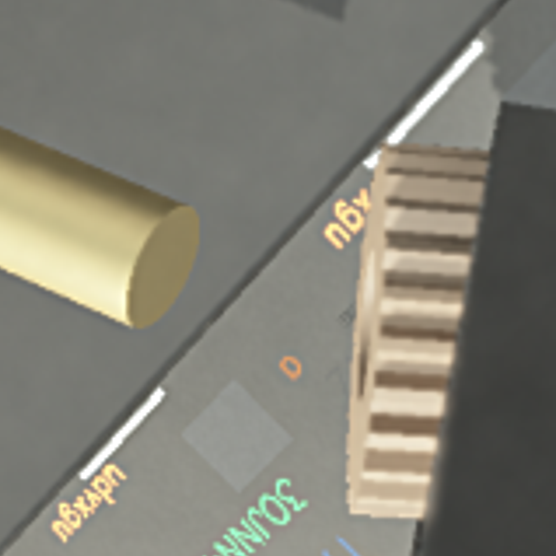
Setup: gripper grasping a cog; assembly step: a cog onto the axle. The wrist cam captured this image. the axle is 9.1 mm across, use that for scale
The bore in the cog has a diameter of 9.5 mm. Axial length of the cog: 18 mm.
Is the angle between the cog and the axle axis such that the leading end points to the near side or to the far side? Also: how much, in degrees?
near side, 22°
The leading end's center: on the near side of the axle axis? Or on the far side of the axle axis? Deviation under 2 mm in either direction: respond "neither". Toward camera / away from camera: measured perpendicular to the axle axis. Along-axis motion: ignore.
near side
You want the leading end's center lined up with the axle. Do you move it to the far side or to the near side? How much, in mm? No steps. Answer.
far side, 7.1 mm
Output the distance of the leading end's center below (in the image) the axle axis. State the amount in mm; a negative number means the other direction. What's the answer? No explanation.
-1.8
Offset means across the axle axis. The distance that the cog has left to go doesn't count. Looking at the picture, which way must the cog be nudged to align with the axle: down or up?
Down
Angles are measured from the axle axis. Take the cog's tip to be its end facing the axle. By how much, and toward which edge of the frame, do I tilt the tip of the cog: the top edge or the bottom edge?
19° toward the top edge
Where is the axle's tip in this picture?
(163, 266)
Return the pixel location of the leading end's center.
(366, 325)
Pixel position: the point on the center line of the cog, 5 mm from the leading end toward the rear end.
(444, 330)
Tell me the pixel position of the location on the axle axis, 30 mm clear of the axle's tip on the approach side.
(555, 437)
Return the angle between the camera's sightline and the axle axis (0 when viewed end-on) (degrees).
66°
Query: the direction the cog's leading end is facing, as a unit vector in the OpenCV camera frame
[-0.99, -0.09, -0.13]
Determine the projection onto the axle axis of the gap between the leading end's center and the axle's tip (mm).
17.6 mm
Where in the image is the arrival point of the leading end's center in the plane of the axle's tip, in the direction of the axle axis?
(133, 225)
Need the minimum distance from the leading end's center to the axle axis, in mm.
7.3 mm
